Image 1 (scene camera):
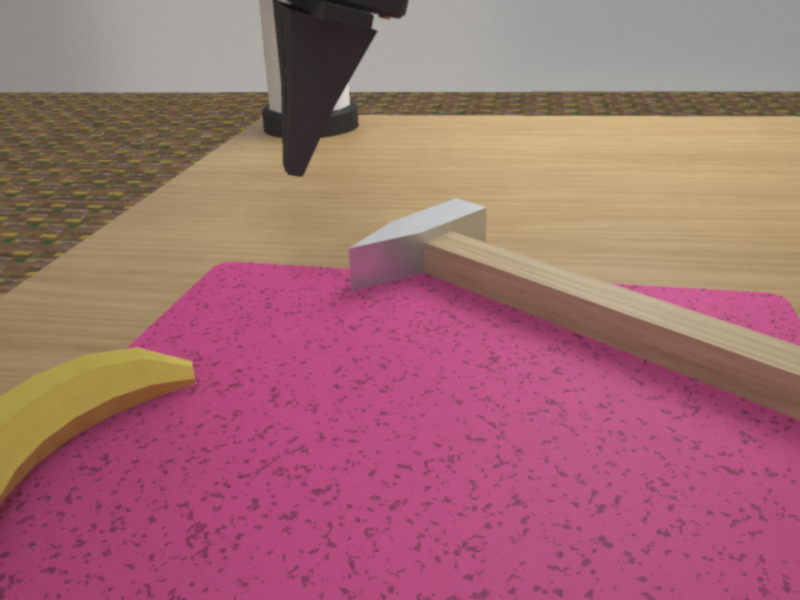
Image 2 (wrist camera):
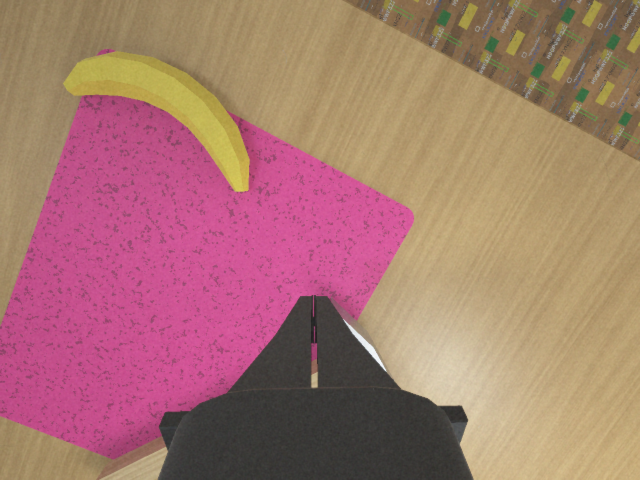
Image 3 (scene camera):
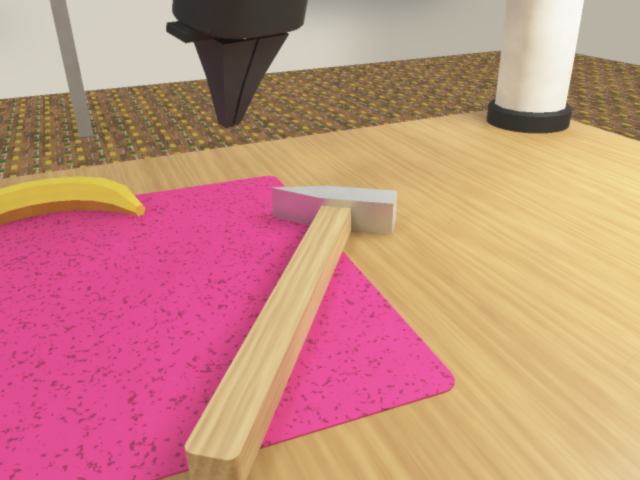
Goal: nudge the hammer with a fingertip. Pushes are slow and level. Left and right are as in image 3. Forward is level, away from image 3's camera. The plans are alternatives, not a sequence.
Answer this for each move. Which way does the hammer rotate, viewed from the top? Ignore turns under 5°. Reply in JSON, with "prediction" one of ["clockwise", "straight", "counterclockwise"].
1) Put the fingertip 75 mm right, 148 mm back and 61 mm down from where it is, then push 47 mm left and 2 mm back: {"prediction": "clockwise"}
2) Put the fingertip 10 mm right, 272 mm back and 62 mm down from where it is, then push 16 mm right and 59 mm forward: {"prediction": "straight"}
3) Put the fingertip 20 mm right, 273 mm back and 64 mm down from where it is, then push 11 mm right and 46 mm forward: {"prediction": "straight"}
